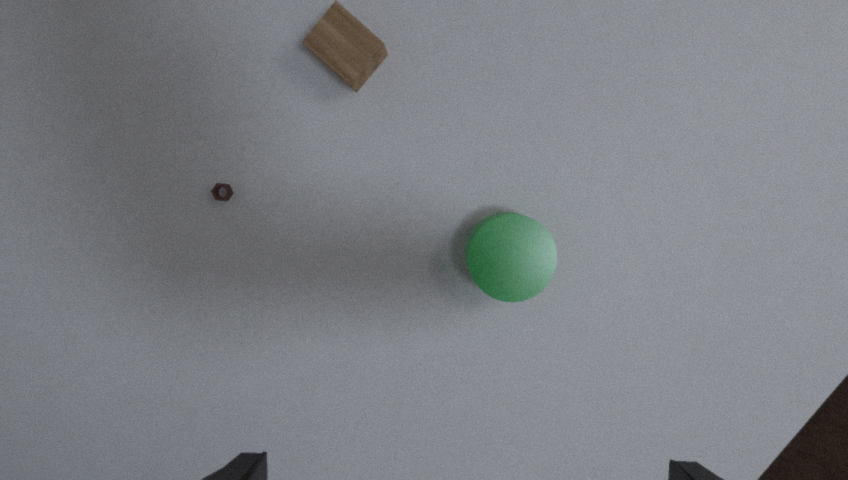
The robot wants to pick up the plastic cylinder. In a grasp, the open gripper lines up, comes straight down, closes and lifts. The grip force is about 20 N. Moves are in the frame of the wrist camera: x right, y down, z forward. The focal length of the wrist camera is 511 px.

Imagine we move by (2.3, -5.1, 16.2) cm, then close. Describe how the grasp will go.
It's held firmly, and lifts cleanly.

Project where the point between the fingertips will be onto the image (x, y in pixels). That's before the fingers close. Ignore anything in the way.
(483, 250)

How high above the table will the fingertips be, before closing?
0.4 cm

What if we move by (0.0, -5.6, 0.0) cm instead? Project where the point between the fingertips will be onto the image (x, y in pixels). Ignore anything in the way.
(468, 243)

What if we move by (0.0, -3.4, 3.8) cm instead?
(457, 309)

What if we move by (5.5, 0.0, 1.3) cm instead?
(666, 448)

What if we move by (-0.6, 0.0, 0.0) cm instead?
(443, 469)

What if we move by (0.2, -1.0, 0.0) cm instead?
(474, 429)
